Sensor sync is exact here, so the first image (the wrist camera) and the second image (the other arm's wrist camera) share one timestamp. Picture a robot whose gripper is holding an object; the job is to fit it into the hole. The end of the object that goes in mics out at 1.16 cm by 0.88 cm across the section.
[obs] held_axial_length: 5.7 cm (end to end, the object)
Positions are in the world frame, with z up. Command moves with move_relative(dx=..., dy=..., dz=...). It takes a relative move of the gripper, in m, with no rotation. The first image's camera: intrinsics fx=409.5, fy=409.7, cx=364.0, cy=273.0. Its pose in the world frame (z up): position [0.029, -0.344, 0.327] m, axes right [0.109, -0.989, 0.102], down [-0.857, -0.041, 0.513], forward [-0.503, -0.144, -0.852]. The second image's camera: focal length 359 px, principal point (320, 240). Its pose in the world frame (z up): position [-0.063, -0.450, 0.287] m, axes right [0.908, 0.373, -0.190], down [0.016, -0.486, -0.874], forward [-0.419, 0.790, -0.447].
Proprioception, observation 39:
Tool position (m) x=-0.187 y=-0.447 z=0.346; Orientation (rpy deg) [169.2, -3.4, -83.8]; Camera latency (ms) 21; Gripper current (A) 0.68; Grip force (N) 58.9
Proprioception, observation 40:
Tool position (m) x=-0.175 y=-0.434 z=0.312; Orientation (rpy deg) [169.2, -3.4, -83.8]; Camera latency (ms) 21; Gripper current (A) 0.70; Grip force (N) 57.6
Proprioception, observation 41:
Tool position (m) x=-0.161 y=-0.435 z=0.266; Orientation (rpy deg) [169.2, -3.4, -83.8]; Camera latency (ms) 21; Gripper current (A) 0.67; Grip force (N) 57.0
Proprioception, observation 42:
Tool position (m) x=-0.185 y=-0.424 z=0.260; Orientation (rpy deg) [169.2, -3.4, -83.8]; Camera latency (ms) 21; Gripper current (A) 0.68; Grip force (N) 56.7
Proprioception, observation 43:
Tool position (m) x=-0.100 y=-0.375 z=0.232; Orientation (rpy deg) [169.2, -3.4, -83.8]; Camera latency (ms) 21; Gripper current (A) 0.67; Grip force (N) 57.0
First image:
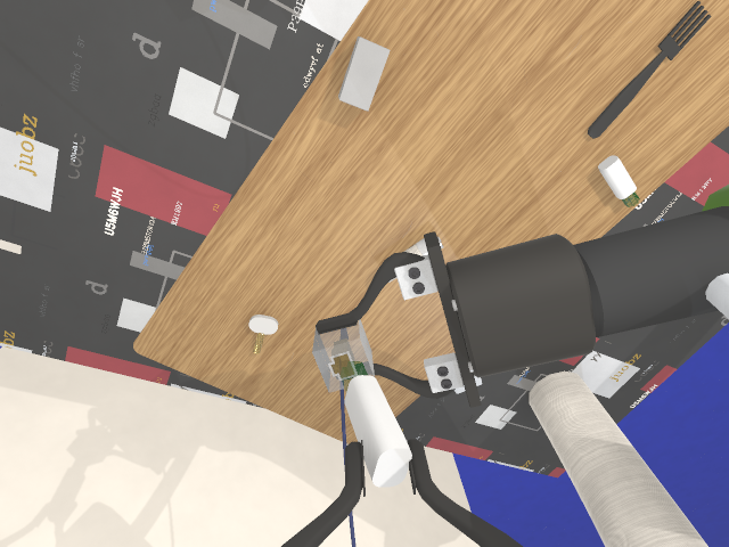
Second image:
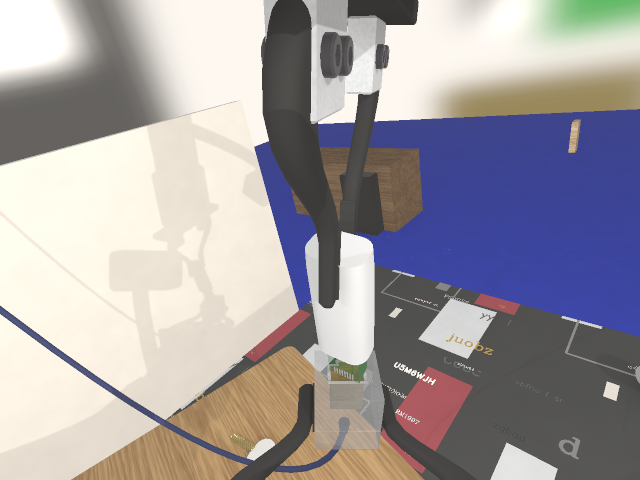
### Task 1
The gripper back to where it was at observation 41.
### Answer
move_relative(dx=-0.061, dy=-0.060, dz=0.034)
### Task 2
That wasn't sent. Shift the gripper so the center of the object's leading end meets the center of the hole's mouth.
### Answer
move_relative(dx=-0.003, dy=0.003, dz=-0.006)
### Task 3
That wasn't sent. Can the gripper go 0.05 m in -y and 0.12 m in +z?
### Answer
move_relative(dx=0.000, dy=-0.050, dz=0.120)
